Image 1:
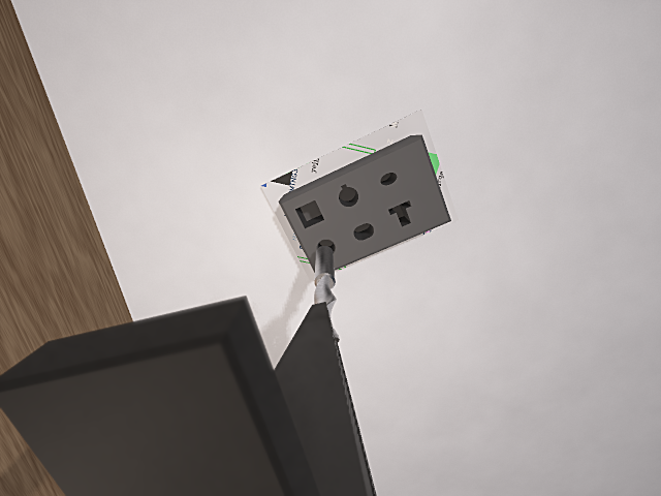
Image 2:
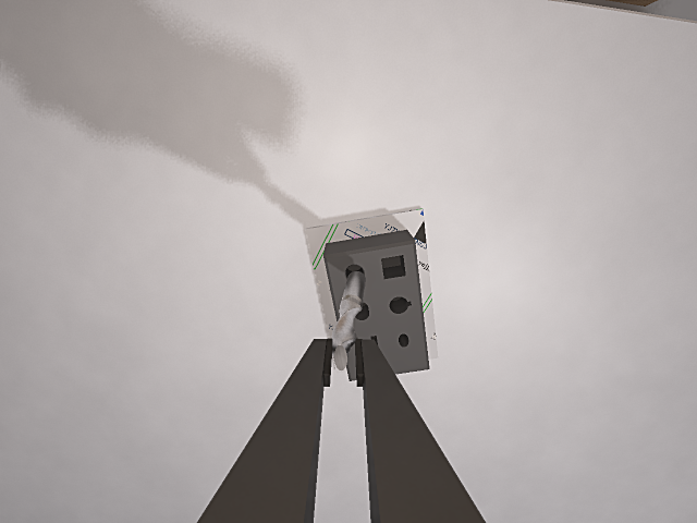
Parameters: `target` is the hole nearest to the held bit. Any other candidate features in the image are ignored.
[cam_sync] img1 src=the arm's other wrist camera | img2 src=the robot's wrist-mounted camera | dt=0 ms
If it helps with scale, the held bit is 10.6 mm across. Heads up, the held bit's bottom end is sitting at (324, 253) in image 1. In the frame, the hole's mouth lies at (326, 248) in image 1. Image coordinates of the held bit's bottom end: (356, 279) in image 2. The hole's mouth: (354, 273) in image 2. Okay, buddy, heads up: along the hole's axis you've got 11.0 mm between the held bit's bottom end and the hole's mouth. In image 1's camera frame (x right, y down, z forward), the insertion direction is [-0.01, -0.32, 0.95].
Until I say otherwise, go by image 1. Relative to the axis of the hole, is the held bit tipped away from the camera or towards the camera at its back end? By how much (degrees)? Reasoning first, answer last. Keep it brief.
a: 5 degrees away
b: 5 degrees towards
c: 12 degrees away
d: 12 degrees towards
If it were straight, the held bit would be seen about 20° from end-on
It's seen about 25° from end-on
Its back end leans 25 - 20 = 5° away from the camera, so its leading end points towards the camera
So: a
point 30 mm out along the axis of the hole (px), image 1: (325, 265)
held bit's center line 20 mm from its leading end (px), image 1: (324, 268)
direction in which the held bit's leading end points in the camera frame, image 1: [-0.03, -0.41, 0.91]
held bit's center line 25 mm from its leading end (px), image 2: (353, 296)
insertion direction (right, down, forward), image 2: [-0.01, -0.32, 0.95]
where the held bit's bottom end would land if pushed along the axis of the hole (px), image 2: (356, 272)
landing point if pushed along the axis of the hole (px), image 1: (324, 247)
